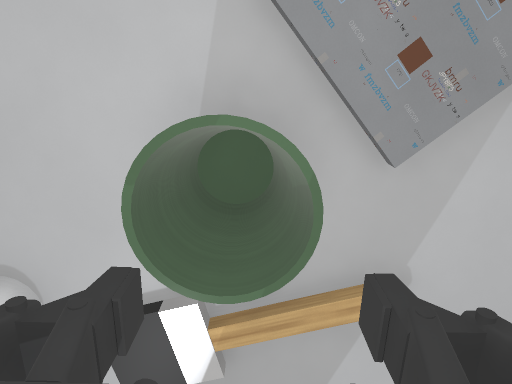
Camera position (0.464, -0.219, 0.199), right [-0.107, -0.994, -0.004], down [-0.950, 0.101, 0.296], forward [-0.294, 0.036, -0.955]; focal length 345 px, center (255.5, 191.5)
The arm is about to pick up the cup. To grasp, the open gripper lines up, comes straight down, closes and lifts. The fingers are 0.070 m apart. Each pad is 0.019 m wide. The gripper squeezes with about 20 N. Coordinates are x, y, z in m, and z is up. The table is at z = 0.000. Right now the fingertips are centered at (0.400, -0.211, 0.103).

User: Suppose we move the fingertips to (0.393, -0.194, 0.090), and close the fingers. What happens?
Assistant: The fingers miss it, and close on air.

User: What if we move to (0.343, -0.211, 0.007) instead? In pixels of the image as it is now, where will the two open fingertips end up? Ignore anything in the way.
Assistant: (209, 284) and (319, 287)
